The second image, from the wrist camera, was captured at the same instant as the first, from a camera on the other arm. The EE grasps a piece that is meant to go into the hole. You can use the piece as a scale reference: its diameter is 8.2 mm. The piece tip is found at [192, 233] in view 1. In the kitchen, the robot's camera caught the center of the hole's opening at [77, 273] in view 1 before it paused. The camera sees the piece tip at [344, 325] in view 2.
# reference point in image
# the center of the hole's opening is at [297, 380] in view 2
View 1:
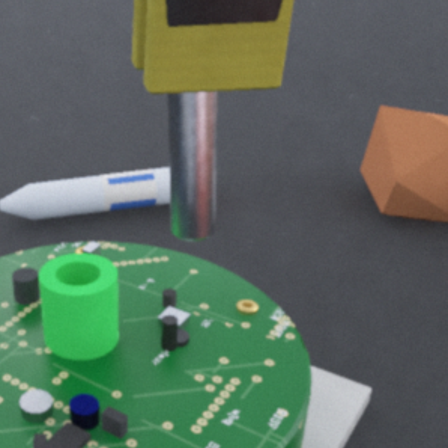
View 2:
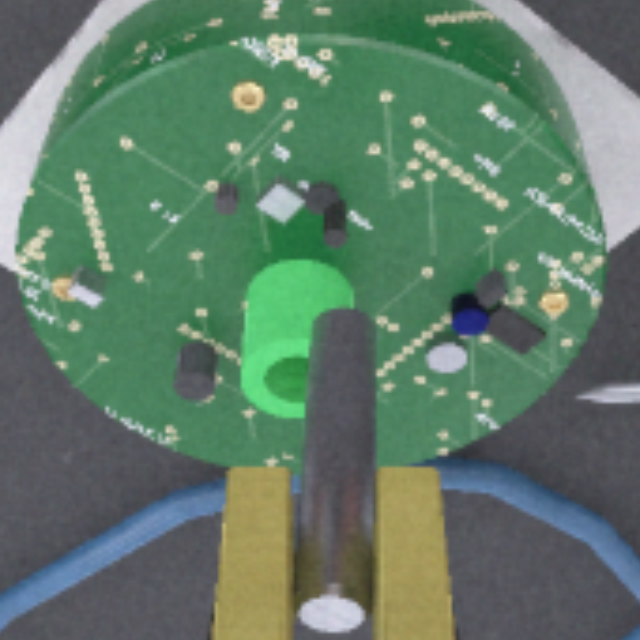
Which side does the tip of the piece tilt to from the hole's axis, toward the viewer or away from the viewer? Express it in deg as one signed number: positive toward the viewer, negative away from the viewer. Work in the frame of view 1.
2
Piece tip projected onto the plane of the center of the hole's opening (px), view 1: [190, 283]
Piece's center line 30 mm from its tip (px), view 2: [335, 539]
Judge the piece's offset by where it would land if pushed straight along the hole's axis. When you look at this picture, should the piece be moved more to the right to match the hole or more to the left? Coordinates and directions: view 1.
left
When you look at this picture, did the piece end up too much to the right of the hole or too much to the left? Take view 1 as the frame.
right
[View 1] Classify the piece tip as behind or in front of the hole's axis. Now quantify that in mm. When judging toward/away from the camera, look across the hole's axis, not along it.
In front, 3.4 mm
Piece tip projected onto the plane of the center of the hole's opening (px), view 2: [343, 264]
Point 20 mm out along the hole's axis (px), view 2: [294, 496]
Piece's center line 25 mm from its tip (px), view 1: [192, 104]
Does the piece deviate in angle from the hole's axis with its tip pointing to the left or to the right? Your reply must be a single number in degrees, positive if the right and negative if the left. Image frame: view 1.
2
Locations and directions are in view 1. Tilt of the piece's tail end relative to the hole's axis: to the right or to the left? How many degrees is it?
Left, 2°
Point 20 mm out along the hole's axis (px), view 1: [73, 186]
